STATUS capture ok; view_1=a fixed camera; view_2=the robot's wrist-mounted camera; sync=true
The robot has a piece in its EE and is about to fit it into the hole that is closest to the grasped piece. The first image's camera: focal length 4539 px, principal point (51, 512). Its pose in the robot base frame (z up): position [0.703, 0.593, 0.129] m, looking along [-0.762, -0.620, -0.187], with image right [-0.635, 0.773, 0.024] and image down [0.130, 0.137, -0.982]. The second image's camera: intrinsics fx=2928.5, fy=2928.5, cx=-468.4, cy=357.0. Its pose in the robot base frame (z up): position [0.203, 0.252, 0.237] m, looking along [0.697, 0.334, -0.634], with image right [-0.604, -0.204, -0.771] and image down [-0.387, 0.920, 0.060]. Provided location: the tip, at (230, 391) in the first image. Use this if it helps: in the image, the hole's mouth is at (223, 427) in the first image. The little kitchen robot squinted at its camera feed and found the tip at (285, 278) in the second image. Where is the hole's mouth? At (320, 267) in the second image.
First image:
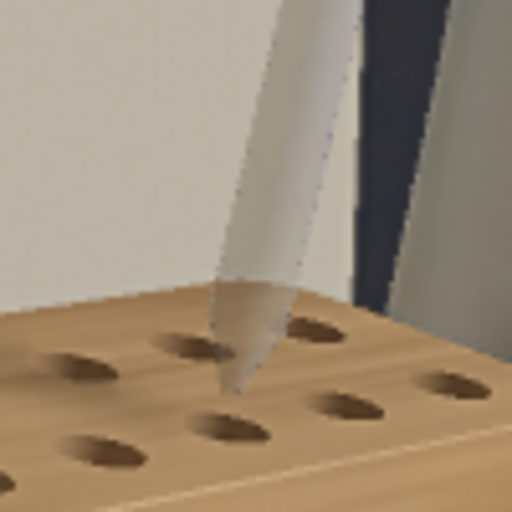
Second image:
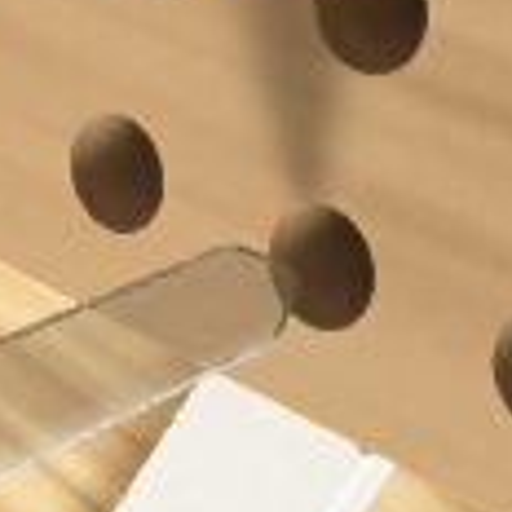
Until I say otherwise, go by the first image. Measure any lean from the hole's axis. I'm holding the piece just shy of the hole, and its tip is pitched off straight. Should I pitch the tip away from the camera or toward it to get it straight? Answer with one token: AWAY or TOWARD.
AWAY
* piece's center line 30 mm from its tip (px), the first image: (296, 113)
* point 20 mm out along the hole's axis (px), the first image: (258, 246)
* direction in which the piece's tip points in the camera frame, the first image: [-0.23, 0.97, 0.10]
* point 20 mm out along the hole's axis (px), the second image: (142, 327)
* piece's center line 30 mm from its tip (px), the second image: (76, 371)
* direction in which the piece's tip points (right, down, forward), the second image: [0.66, -0.23, 0.72]
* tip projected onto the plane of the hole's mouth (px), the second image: (320, 267)
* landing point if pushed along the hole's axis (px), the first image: (222, 427)
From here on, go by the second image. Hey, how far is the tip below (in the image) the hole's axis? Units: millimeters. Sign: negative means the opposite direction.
0.0
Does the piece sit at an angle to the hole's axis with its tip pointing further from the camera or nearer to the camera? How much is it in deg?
further, 12 degrees
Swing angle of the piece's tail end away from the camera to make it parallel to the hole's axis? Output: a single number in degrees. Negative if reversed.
+12
